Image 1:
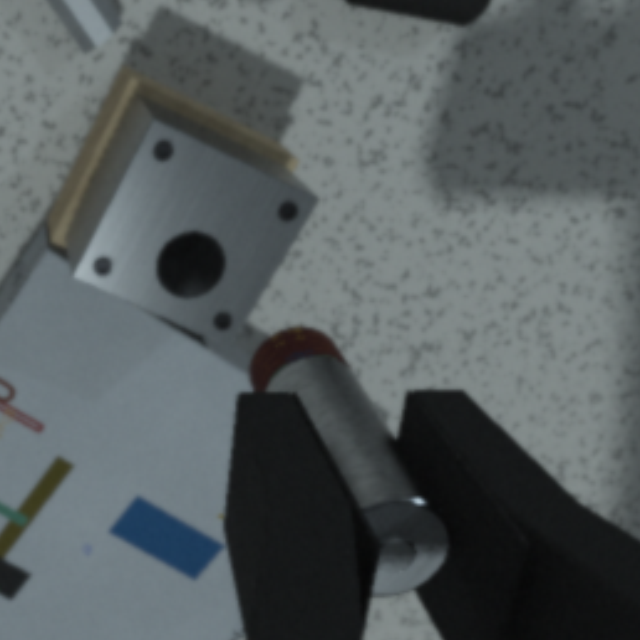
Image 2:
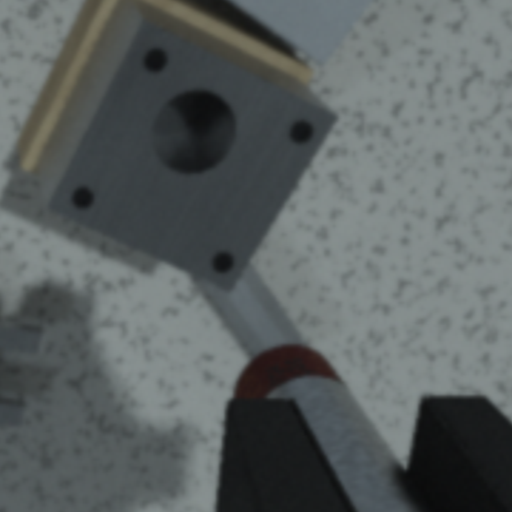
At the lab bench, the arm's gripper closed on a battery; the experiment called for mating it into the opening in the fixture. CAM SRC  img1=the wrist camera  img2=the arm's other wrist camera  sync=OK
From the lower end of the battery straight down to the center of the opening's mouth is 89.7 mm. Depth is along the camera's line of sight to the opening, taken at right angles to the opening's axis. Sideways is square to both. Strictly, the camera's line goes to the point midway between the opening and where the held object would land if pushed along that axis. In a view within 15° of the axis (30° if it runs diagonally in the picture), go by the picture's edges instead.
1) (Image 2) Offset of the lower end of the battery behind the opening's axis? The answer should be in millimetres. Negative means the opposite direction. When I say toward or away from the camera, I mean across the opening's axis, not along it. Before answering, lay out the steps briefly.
Image 2: tip at (284, 390), opening at (194, 132)
Image 1: tip at (294, 367), opening at (190, 265)
Let g be the gap along the axis, d the offset away from image 2's camera, and s the offset to the right in image 2
s ≈ -7.6 mm
In image 2 it looks 36.4 mm out along the axis: 0.31 g + 0.95 d + 0.05 s = 36.4
In image 1 it looks 21.8 mm out along the axis: 0.34 g - 0.94 d + 0.06 s = 21.8
Solving: g = 90.7 mm, d = 9.1 mm
Final answer: 9.1
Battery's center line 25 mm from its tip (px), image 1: (335, 445)
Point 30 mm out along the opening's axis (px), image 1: (212, 308)
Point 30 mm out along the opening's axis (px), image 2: (222, 178)
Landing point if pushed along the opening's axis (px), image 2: (181, 191)
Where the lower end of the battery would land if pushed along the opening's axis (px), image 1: (200, 215)

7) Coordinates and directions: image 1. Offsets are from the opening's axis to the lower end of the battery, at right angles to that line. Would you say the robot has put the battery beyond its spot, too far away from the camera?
No
